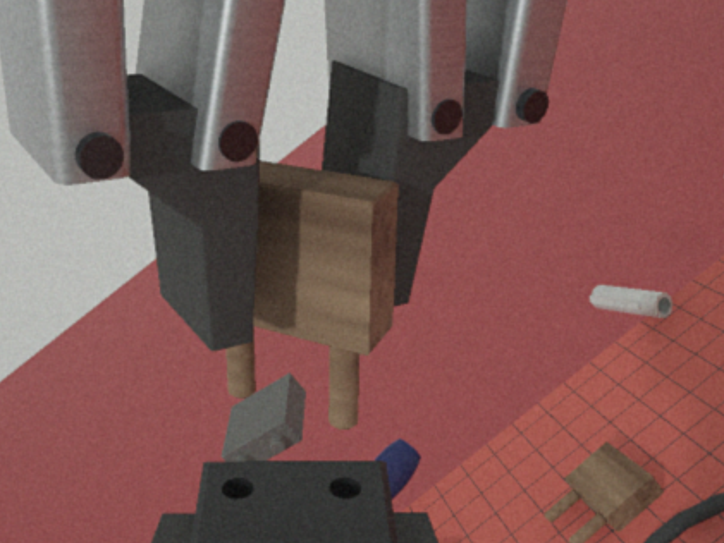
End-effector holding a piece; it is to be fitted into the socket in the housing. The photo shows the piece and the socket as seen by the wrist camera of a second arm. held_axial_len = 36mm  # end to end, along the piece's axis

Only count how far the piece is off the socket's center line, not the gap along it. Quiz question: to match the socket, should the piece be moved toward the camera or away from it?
Away from it
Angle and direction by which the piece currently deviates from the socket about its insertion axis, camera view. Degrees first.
27.5° clockwise
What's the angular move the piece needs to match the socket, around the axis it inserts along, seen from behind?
27.5 degrees counterclockwise
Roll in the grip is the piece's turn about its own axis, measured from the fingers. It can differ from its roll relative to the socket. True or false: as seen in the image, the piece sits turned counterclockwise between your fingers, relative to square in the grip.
True
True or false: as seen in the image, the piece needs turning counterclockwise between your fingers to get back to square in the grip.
False
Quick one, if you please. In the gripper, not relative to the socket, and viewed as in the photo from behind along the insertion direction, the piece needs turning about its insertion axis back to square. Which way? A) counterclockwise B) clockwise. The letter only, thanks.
B
